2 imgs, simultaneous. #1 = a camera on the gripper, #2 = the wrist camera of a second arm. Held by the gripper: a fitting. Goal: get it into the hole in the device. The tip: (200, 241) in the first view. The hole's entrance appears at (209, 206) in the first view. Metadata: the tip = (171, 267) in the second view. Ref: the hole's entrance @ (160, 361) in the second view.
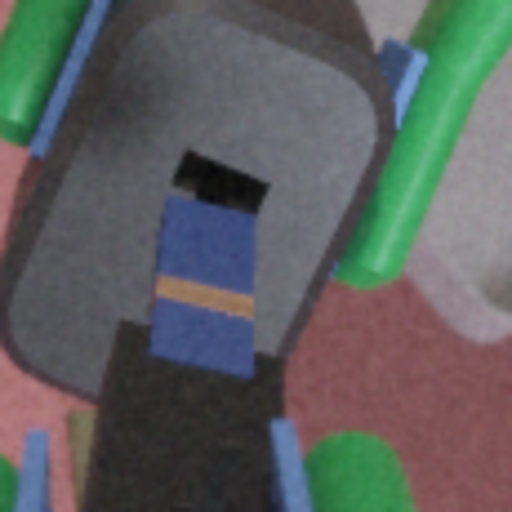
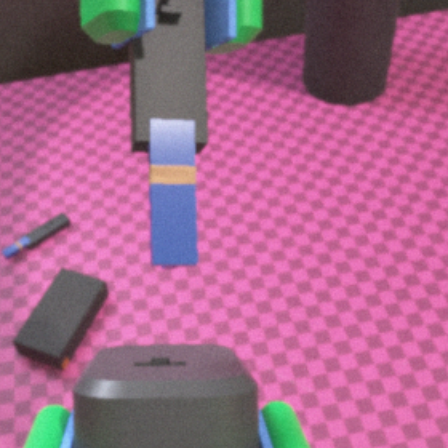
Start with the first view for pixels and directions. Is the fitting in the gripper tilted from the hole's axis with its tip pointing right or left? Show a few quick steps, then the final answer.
Tip at (200, 241)
20 mm back along its center line: (187, 416)
If it were straight, that would be at (205, 375)
The difference has a component of 18.8 px left
At about 17.8 px/mm, that's 18.8 / 17.8 = 1.1 mm
Its tail end leans asin(1.1 / 20) = 3° that way, so its tip points right
Final answer: right
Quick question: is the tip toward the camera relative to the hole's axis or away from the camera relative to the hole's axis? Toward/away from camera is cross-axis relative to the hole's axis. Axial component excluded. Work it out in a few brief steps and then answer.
The first view: tip at (200, 241), hole at (209, 206)
The second view: tip at (171, 267), hole at (160, 361)
Let g be the gap along the axis, d the offset away from the first view's camera, and s the offset to the right in the first view
s ≈ -0.7 mm
In the first view it looks 2.2 mm out along the axis: 0.35 g + 0.94 d + 0.01 s = 2.2
In the second view it looks 12.3 mm out along the axis: 0.99 g + 0.14 d - 0.07 s = 12.3
Solving: g = 12.7 mm, d = -2.4 mm
Final answer: toward
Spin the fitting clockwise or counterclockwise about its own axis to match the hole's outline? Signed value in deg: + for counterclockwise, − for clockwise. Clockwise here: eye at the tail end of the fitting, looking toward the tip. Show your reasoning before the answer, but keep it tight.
Across its tip, its midline runs from (157, 230) to (244, 252)
Matched to the hole, that would run from (159, 224) to (242, 258)
So it's rolled about 10° counterclockwise
Final answer: -10
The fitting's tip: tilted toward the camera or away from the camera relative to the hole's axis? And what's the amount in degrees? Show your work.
If it were straight, the fitting would be seen about 22° from end-on
It's seen about 29° from end-on
Its tail end leans 29 - 22 = 7° away from the camera, so its tip points toward the camera
Final answer: 7° toward
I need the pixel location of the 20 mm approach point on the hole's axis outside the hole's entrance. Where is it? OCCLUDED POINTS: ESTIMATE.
(215, 320)
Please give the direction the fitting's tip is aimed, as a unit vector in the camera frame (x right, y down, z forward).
[0.06, -0.35, 0.93]
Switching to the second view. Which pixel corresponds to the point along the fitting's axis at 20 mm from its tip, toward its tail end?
(168, 122)
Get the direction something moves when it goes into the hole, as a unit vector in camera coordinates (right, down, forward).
[0.01, 1.00, -0.03]
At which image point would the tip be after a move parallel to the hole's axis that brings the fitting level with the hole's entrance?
(172, 363)
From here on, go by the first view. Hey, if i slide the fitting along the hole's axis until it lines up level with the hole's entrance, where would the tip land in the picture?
(198, 175)
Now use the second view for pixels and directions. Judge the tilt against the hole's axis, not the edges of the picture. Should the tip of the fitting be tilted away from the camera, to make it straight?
Yes
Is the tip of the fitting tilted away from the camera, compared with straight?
No
